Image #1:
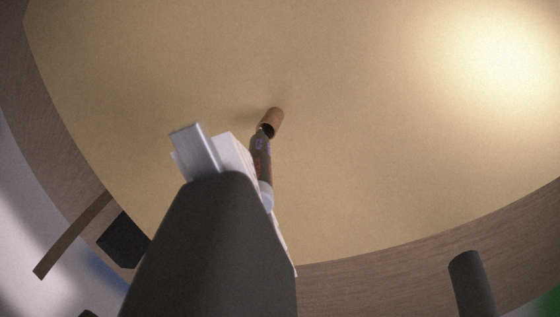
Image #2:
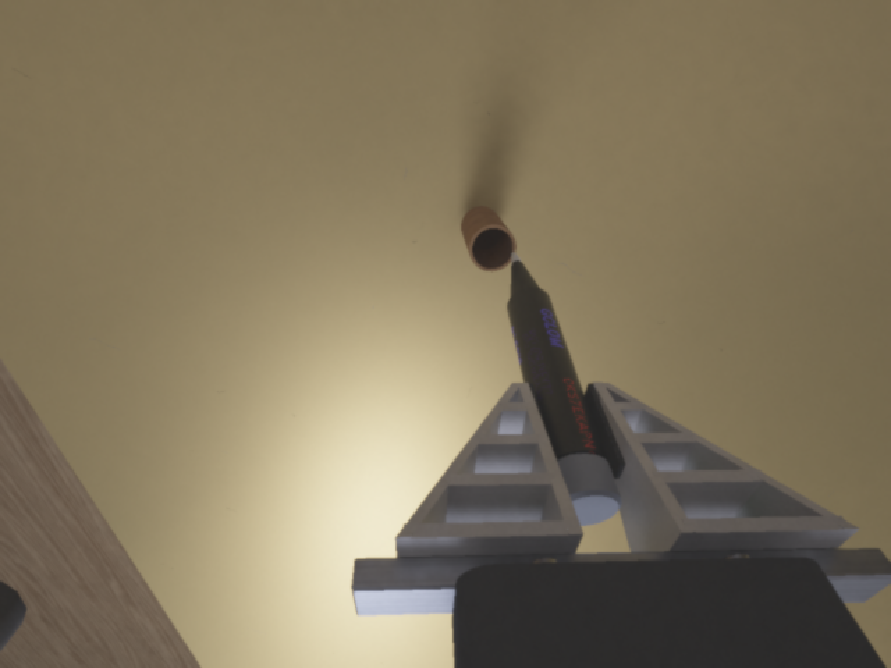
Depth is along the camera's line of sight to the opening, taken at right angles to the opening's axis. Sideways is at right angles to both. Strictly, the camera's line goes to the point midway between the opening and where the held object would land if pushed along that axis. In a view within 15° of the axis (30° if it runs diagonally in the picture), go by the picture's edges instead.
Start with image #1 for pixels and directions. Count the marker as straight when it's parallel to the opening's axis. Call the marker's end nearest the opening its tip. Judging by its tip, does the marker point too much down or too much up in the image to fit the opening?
down
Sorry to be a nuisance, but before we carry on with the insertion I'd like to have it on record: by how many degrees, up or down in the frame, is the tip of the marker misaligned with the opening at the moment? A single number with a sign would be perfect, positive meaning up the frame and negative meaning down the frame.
-5°
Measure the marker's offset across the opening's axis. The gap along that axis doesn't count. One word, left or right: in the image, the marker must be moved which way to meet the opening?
right
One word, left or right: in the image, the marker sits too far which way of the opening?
left
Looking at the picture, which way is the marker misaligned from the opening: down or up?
Up
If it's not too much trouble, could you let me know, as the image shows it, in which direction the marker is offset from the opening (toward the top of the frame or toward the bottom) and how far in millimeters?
Toward the top of the frame, 7 mm
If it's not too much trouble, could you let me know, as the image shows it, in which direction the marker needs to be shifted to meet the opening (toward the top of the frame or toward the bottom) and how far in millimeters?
Toward the bottom of the frame, 7 mm
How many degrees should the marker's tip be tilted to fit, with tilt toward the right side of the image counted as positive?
15°
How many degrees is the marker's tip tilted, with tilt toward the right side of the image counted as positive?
-15°
